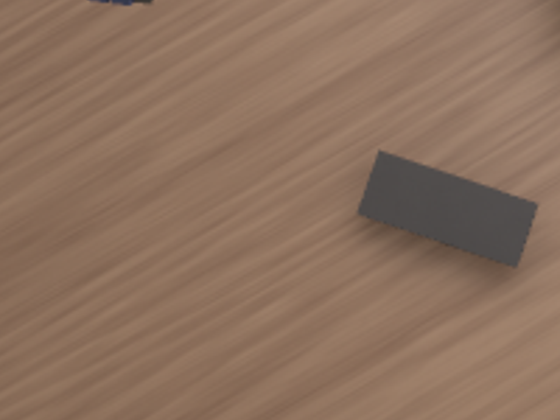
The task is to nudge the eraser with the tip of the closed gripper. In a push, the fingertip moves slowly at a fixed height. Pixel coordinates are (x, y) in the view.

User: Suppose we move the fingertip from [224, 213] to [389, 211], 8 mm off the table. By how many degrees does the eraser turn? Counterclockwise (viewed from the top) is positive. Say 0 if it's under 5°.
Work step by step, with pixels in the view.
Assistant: In the view, it goes mostly right.
The center of mass is at [448, 209].
The push's line passes through the center of mass.
Pushing right, through the center of mass, slides it with almost no turn.
Answer: 0
